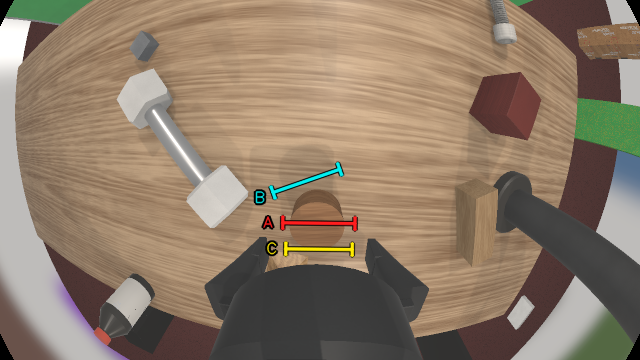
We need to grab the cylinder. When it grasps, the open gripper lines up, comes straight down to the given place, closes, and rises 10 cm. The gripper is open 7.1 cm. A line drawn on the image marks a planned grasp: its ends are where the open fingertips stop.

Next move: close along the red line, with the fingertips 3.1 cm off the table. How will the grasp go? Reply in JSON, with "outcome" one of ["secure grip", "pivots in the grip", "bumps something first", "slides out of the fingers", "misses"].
{"outcome": "secure grip"}
